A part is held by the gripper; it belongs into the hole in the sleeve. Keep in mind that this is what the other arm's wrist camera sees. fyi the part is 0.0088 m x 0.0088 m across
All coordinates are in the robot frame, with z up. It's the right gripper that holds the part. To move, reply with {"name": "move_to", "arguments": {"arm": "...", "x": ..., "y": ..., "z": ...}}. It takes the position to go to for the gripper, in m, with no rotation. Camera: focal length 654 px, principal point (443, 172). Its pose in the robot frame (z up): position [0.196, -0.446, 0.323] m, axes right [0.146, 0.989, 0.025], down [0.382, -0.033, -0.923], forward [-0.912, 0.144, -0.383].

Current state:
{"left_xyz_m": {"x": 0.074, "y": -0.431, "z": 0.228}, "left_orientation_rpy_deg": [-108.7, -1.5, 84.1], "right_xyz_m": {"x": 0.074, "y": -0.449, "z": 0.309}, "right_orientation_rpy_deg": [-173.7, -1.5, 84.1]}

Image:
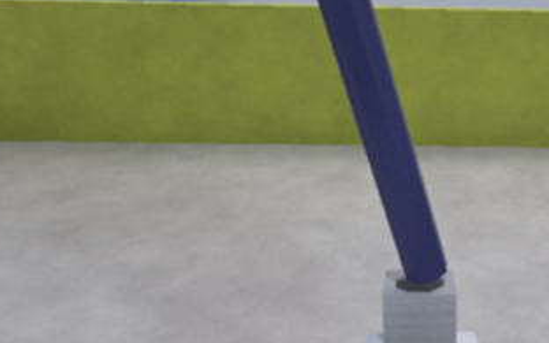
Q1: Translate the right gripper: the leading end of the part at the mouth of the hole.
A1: {"name": "move_to", "arguments": {"arm": "right", "x": 0.072, "y": -0.450, "z": 0.305}}

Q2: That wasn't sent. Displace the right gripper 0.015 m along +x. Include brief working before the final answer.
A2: Now at {"x": 0.074, "y": -0.449, "z": 0.309}
Move by {"x": 0.015, "y": 0.000, "z": 0.000}
x: 0.074 + 0.015 = 0.089
y: -0.449 + 0.000 = -0.449
z: 0.309 + 0.000 = 0.309
Final answer: {"name": "move_to", "arguments": {"arm": "right", "x": 0.089, "y": -0.449, "z": 0.309}}

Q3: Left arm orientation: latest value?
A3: [-108.7, -1.5, 84.1]
